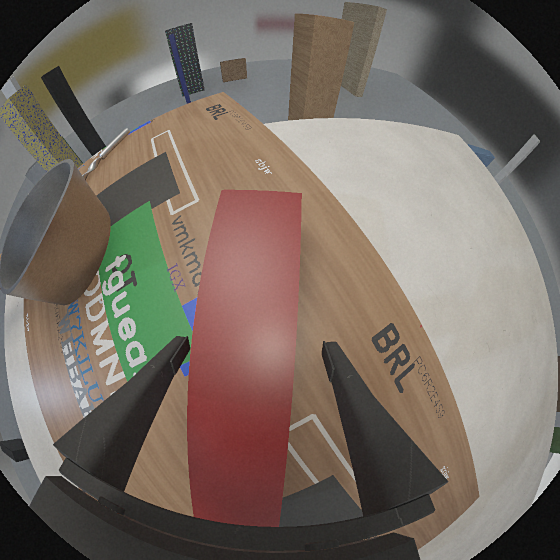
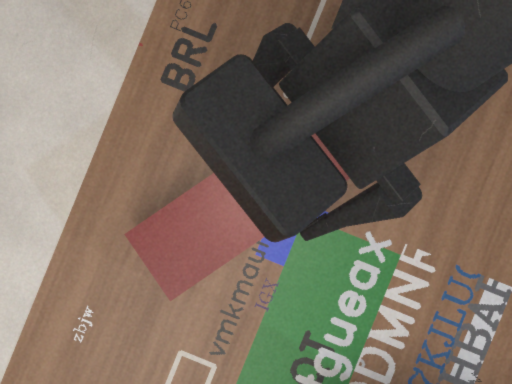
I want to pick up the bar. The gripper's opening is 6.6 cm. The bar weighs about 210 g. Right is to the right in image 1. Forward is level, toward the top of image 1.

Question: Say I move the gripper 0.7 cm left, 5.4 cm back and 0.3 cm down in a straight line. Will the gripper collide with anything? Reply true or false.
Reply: false
